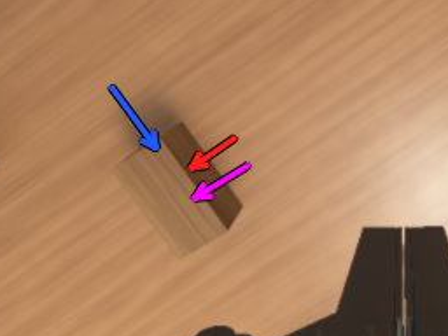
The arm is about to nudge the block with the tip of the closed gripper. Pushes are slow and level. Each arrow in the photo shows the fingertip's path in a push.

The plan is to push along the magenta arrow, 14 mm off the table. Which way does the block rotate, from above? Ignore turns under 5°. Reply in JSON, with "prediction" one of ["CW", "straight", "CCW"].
{"prediction": "CW"}
